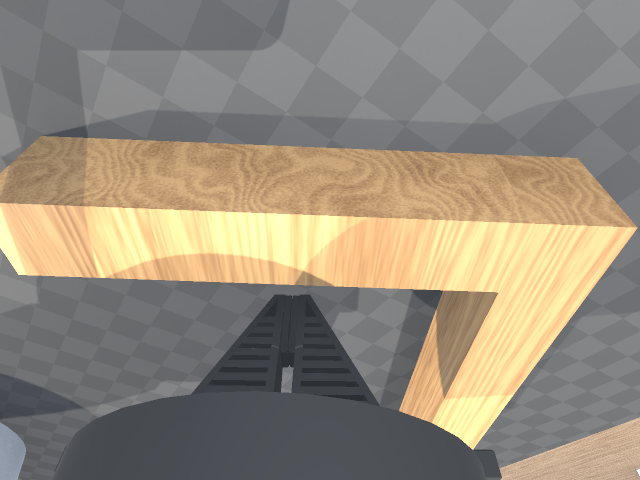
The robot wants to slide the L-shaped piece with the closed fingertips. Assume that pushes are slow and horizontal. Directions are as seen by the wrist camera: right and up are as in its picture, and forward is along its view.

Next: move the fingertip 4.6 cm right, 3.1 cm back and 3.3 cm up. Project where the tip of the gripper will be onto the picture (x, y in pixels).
(492, 175)

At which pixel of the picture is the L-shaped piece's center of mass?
(395, 303)

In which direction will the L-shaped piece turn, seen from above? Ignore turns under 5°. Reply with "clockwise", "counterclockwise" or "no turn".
clockwise
